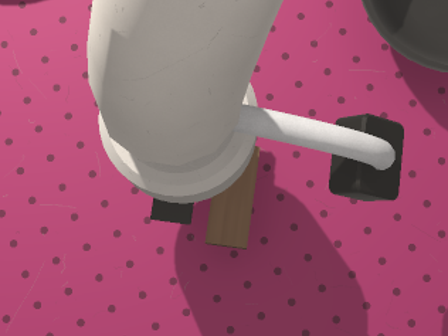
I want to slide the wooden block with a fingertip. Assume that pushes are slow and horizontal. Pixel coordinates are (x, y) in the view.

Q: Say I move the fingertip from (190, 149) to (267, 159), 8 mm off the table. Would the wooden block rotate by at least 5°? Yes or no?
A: Yes
